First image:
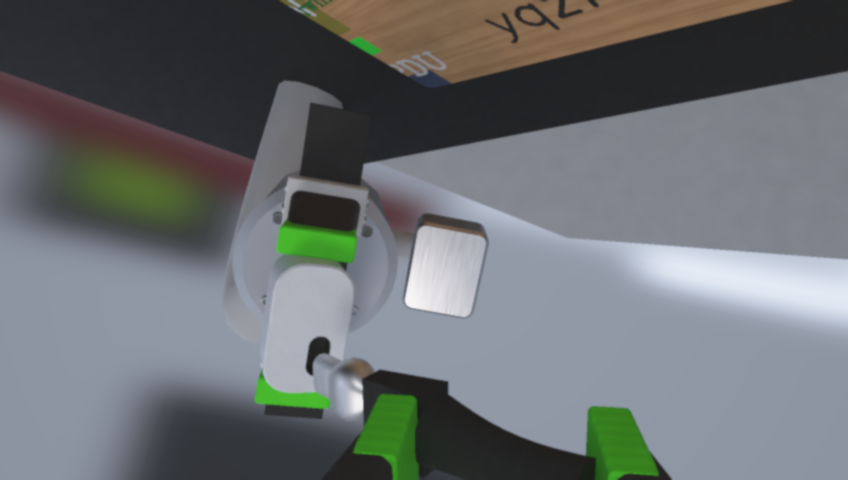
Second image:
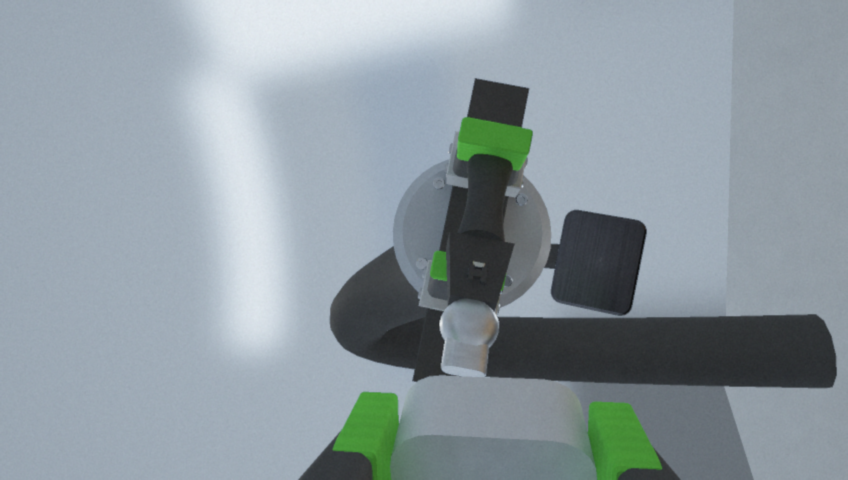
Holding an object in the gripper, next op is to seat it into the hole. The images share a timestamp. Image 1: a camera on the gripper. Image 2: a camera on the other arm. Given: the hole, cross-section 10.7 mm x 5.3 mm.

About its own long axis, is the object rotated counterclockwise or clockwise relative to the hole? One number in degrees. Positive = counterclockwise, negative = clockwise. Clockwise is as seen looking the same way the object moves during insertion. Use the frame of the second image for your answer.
+12
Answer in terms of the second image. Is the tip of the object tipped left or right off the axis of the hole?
left
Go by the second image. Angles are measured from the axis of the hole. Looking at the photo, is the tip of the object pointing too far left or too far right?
It's pointing too far left.
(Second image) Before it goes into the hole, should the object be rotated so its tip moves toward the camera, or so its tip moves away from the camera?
It should be rotated so its tip moves toward the camera.
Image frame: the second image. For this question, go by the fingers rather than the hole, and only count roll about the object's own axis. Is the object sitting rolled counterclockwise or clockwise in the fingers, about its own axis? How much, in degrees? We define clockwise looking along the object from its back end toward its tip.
clockwise, 2°
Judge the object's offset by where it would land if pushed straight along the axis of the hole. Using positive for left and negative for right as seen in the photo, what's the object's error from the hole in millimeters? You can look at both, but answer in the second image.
-0.9 mm
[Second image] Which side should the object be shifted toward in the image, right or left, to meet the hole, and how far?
Left, 0.9 mm
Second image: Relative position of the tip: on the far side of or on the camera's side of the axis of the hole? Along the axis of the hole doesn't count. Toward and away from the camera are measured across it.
far side
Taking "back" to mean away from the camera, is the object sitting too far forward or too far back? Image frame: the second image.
too far back
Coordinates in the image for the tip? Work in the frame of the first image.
(321, 372)
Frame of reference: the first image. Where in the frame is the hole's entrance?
(318, 356)
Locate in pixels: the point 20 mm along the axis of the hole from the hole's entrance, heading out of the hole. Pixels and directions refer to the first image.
(331, 392)
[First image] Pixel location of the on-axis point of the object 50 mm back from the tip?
(498, 460)
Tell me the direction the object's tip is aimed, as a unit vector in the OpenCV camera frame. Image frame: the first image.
[-0.77, -0.14, 0.62]
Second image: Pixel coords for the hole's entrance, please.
(456, 403)
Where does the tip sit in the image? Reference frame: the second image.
(463, 372)
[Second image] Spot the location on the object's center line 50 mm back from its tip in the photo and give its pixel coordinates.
(484, 206)
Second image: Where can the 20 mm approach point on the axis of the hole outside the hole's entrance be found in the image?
(462, 345)
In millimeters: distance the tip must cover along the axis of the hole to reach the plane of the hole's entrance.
11.5 mm
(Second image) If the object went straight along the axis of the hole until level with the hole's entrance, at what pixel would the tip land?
(460, 408)
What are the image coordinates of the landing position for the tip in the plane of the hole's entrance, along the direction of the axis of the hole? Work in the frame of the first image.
(314, 353)
